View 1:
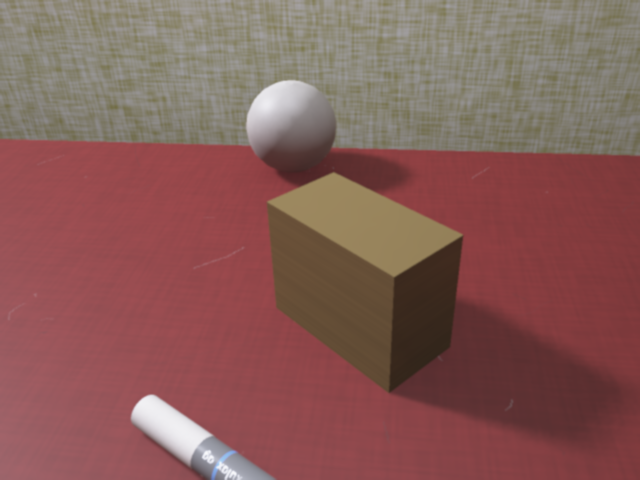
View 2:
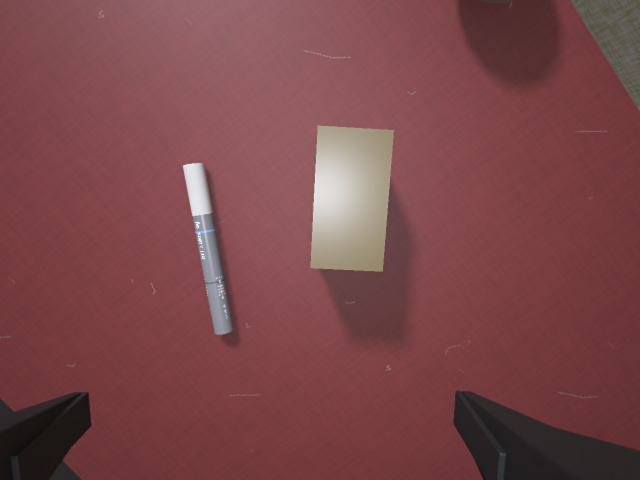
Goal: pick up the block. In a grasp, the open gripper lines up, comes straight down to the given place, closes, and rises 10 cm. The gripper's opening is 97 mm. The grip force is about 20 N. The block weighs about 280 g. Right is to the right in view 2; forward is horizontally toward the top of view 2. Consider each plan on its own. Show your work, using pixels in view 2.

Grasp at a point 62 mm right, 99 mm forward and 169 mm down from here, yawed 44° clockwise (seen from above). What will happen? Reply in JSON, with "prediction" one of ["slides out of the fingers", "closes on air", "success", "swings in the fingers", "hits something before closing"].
Open fingertips: [338, 75] and [434, 178]
Their height above the table: 48 mm
Way in: clear.
The fingers overlap it by 24 mm from their tips.
They meet a corner or a slope.
That's too steep for friction to hold.
Answer: {"prediction": "slides out of the fingers"}

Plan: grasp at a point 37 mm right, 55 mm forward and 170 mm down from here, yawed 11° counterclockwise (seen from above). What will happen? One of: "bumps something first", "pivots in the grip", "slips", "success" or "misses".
Open fingertips: [282, 204] and [417, 179]
Their height above the table: 47 mm
Way in: clear.
The fingers overlap it by 25 mm from their tips.
Width at the pads: 50 mm
Once gripped, the pads press on it about 15° from head-on.
Weight: about 280 g
Center of mass: [346, 199], 5 mm horizontally from the middle of where it's gripped
The pads can hold that.
Answer: success

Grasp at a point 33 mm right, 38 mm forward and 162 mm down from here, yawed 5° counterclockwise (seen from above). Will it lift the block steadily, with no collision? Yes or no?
Open fingertips: [274, 224] and [414, 212]
Their height above the table: 55 mm
Way in: clear.
The fingers overlap it by 17 mm from their tips.
Width at the pads: 49 mm
Once gripped, the pads press on it about 10° from head-on.
Weight: about 280 g
Center of mass: [346, 199], 13 mm horizontally from the middle of where it's gripped
The pads can hold that.
Answer: Yes

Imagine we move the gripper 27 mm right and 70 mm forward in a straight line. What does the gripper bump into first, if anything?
Path of the gripper's tip: [274, 407] to [382, 137]
Height above the table: 217 mm to 217 mm
Nothing is in the way.
Answer: Nothing

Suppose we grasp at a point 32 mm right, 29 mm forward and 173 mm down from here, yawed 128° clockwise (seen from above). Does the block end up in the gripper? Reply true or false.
Open fingertips: [301, 280] and [384, 175]
Their height above the table: 44 mm
Way in: a finger hits the block at [388, 167].
Answer: false
